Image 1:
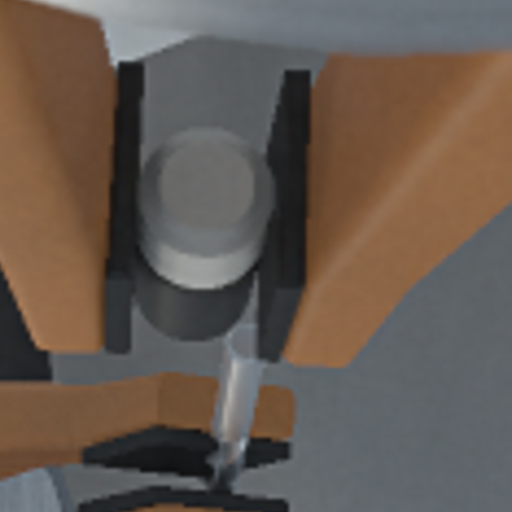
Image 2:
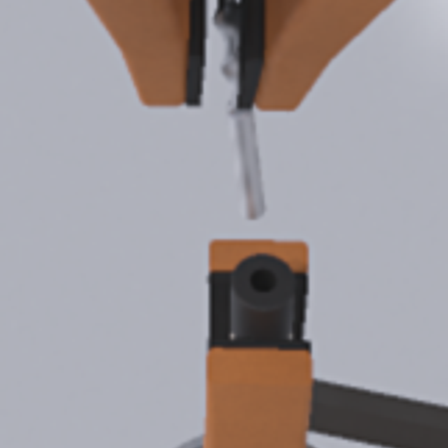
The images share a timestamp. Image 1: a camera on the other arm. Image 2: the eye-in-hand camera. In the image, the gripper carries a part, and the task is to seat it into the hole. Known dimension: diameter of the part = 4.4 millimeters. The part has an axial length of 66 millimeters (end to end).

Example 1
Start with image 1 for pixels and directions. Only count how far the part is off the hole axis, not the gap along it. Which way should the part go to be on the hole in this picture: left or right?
left
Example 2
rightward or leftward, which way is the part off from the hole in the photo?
rightward
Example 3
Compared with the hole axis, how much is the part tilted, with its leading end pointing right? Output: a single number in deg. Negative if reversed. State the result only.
-1.1
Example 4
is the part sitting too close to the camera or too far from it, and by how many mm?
too close to the camera, 1 mm
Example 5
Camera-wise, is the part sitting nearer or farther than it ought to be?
nearer
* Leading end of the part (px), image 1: (247, 342)
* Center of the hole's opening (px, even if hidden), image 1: (192, 286)
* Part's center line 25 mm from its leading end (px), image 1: (233, 414)
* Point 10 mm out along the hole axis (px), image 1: (188, 312)
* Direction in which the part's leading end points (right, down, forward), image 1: [-0.04, -0.37, -0.93]
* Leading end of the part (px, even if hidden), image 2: (252, 210)
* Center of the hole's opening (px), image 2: (263, 280)
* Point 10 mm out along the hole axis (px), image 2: (264, 251)
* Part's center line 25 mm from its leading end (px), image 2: (241, 124)
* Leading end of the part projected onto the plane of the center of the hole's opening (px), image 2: (251, 249)
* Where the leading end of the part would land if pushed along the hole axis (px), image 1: (256, 309)
